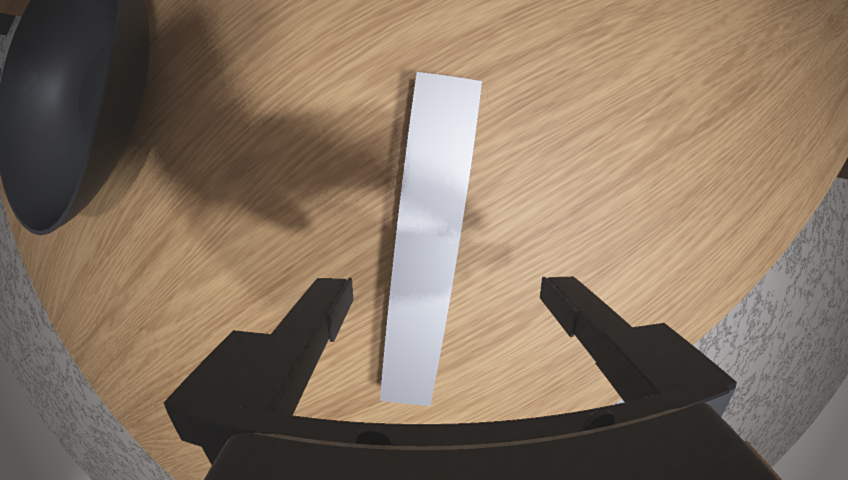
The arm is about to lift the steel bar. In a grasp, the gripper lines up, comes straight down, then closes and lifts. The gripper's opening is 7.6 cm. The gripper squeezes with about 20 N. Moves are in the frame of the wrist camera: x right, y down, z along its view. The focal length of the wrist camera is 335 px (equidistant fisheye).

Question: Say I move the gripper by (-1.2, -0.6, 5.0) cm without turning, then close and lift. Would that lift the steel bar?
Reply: Yes.

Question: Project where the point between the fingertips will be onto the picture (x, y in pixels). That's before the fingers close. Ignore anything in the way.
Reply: (419, 264)

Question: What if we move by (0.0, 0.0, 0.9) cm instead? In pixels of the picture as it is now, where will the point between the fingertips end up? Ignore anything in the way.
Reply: (447, 286)

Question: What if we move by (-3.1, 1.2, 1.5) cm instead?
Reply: (375, 309)
